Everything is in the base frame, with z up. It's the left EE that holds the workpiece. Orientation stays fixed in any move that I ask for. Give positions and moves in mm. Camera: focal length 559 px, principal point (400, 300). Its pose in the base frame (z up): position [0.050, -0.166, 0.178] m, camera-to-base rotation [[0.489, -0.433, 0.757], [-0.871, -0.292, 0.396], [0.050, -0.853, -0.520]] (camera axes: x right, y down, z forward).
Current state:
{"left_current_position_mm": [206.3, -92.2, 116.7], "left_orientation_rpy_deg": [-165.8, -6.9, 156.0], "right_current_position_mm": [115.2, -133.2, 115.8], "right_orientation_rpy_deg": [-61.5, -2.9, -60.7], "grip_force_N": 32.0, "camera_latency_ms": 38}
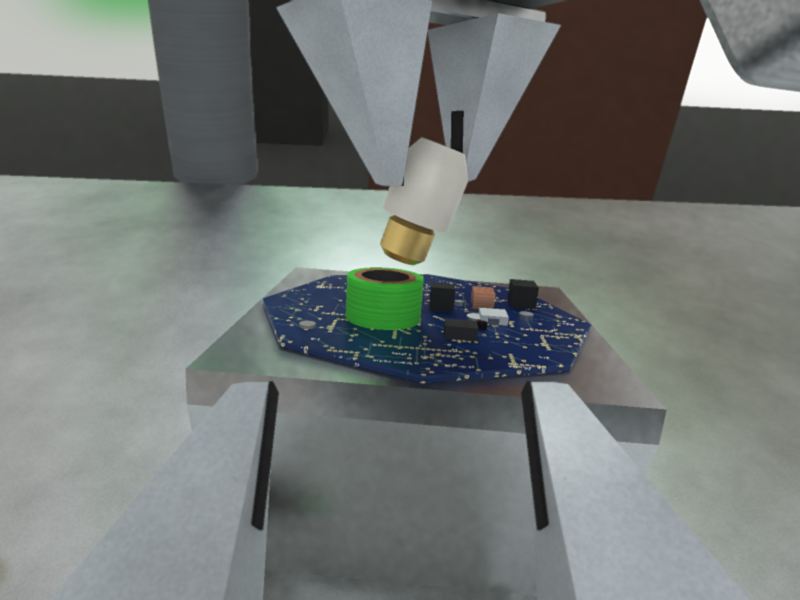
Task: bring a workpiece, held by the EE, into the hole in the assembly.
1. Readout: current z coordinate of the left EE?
116.7
